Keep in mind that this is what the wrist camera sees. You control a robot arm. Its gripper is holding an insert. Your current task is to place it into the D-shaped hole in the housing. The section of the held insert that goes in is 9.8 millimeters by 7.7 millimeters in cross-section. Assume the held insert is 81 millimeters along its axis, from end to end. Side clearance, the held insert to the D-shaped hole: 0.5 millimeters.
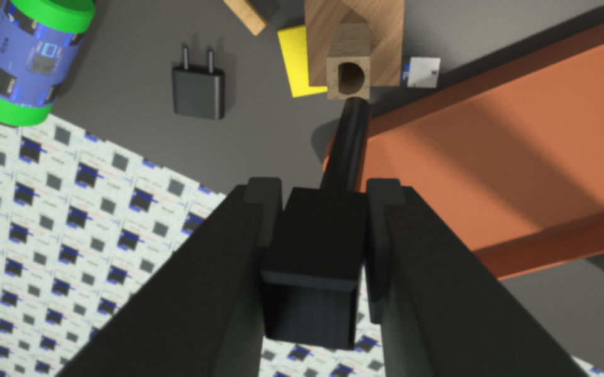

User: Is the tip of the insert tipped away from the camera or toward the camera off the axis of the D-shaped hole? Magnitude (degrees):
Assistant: Toward, 1°
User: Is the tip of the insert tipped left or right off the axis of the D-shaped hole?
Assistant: Right
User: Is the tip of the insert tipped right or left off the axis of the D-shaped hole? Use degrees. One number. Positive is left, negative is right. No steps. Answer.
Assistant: -3
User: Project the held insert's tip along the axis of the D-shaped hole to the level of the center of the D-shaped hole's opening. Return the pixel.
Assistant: (356, 96)
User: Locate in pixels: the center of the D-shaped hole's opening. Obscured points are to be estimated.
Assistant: (348, 78)
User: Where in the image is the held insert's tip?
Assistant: (355, 112)
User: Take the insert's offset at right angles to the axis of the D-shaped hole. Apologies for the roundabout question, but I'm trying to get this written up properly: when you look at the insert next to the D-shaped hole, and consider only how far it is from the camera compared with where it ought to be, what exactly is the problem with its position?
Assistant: It's too far from the camera
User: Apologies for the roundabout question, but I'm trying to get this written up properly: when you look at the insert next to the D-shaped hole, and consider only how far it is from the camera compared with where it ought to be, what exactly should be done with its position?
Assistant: Move it closer to the camera
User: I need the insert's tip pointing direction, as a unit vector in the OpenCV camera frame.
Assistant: [0.18, -0.50, 0.84]
